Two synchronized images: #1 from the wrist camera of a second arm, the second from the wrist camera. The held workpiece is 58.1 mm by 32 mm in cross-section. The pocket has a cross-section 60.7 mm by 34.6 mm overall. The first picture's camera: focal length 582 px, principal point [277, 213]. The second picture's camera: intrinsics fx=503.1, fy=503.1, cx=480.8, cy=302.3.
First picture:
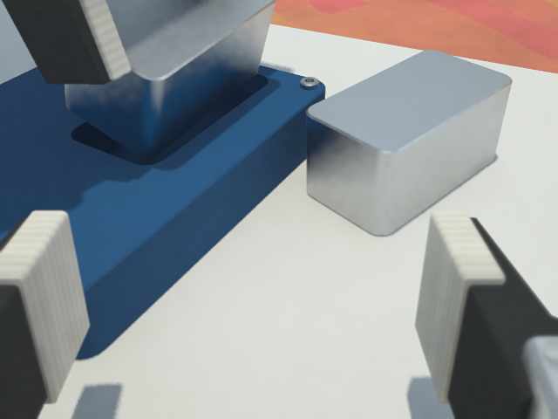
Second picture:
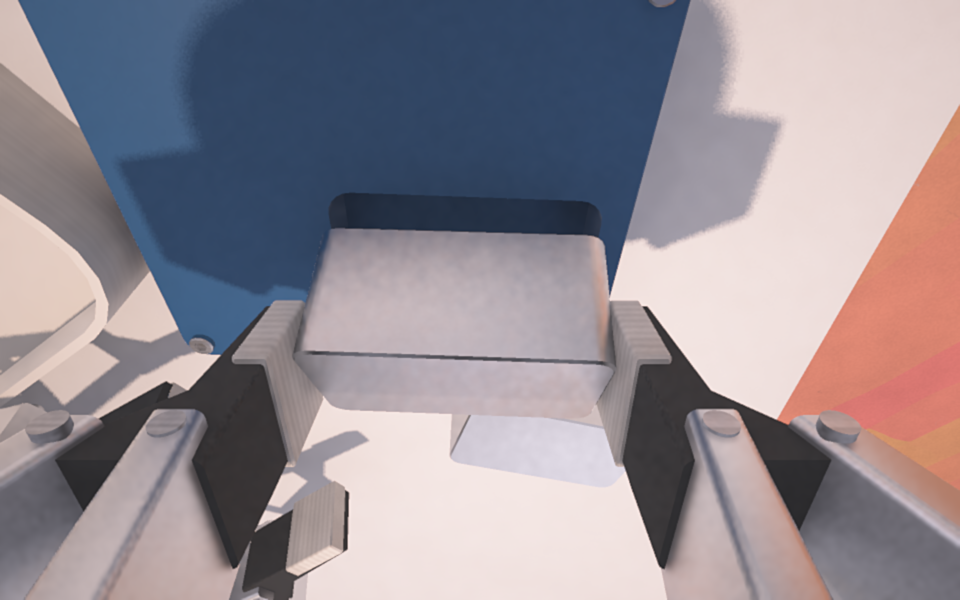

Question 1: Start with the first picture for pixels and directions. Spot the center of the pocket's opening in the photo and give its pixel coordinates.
[175, 105]
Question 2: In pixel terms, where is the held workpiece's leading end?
[169, 86]
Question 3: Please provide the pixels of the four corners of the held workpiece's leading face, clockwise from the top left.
[61, 104], [186, 26], [260, 70], [148, 162]
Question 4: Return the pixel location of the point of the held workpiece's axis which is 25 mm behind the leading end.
[177, 15]
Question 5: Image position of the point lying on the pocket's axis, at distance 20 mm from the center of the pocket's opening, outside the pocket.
[165, 43]
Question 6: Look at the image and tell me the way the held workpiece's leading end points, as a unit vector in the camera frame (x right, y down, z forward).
[-0.23, 0.61, 0.76]
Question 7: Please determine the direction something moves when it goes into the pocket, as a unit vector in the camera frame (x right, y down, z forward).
[0.04, 0.77, 0.63]
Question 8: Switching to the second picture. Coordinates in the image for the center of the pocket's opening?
[465, 261]
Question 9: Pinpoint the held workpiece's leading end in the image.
[464, 273]
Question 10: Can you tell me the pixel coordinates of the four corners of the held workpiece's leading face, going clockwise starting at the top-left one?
[320, 227], [604, 235], [579, 311], [354, 303]
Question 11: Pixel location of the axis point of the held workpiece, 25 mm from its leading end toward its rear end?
[457, 377]
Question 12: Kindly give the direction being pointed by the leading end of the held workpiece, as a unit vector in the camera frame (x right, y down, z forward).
[0.04, -0.87, 0.50]
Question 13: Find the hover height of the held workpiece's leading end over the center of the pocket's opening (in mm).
6.3 mm
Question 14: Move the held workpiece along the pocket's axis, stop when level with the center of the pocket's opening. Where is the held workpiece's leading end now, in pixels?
[465, 257]
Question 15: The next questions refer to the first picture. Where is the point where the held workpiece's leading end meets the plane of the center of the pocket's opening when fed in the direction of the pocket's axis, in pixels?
[172, 104]
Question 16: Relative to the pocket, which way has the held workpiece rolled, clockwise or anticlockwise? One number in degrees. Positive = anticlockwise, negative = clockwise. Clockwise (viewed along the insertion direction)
+2.3
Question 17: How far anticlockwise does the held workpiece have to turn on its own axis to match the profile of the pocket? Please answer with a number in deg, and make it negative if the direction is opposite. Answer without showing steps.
-2.3
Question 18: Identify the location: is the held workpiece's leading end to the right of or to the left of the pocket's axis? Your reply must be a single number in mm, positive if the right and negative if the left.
-0.9
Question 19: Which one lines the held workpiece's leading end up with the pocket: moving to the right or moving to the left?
right
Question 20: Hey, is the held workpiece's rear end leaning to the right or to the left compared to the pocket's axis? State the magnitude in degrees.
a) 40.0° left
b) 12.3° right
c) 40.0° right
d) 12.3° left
b
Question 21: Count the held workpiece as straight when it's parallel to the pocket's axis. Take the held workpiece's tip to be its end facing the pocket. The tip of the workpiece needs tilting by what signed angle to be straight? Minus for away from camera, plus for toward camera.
+15.1°
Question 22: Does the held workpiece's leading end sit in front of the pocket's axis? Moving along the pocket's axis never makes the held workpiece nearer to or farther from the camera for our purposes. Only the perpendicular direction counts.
no
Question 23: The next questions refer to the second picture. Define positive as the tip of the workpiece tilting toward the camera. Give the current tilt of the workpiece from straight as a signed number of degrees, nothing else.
19.4
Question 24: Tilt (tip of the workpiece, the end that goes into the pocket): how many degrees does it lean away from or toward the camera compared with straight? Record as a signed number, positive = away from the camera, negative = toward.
-19.4°
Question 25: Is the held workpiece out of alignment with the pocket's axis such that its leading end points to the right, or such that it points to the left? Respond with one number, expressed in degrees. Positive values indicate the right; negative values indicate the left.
+1.3
